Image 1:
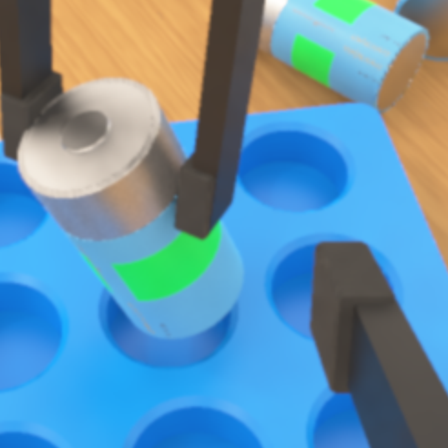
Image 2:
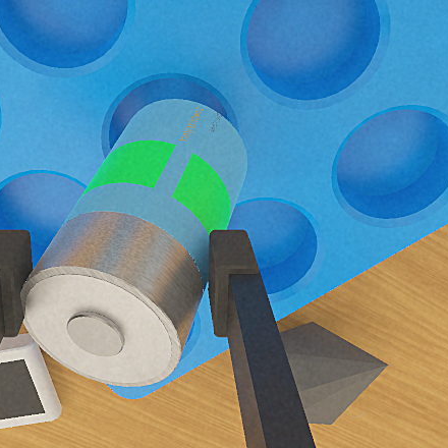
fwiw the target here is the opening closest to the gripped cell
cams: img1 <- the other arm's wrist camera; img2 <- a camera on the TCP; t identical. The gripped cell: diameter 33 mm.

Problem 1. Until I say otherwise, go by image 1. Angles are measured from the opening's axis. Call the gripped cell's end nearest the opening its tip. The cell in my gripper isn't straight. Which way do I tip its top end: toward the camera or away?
Away from the camera.

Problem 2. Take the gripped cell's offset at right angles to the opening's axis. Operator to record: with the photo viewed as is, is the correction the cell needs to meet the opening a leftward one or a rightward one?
Leftward

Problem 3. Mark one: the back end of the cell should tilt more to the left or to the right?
right
